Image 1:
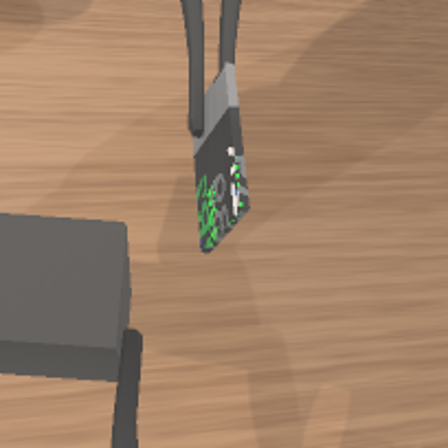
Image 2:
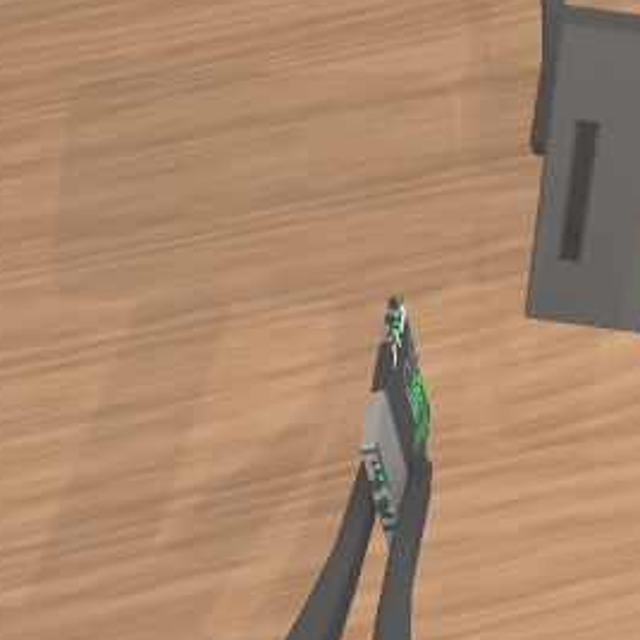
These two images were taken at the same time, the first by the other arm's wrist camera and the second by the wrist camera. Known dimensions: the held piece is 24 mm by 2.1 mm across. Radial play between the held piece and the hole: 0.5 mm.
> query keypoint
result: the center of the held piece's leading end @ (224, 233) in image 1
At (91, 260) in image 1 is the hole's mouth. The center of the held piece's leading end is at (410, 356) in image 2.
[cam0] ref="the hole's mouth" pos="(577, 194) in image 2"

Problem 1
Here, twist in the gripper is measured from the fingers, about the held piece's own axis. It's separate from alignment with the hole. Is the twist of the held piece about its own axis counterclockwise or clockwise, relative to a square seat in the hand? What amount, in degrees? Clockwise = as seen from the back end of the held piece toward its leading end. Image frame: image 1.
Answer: counterclockwise, 12.7 deg
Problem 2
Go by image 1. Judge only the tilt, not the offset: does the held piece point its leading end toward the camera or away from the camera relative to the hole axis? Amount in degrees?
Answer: toward, 7.0 deg
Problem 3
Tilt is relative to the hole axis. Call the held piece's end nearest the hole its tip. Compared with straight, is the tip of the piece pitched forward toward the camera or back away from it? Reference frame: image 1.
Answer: The tip is pitched forward toward the camera.
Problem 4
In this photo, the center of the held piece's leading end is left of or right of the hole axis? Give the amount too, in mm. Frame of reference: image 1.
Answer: right, 23 mm
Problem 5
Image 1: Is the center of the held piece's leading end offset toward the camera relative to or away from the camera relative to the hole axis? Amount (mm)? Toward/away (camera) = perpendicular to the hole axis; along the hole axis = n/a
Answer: away, 27 mm
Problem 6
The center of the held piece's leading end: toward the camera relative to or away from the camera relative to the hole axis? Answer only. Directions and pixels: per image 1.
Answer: away
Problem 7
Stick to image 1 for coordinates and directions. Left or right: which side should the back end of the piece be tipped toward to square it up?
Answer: Right
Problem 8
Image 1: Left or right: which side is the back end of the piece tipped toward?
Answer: Left
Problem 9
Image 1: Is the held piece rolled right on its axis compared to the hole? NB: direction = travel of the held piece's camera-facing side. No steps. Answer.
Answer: yes
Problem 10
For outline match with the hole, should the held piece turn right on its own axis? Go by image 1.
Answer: no
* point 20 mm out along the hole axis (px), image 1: (103, 143)
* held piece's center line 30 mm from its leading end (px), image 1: (212, 98)
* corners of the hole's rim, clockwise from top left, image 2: (577, 122), (597, 124), (577, 263), (559, 261)
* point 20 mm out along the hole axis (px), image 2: (573, 246)
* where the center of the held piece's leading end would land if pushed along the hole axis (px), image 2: (424, 318)
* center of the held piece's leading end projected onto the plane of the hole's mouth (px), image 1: (221, 298)
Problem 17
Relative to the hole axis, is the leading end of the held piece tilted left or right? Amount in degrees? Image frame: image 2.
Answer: left, 7.3 deg
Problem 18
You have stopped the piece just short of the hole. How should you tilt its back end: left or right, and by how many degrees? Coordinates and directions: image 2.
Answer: Left, 7.3°
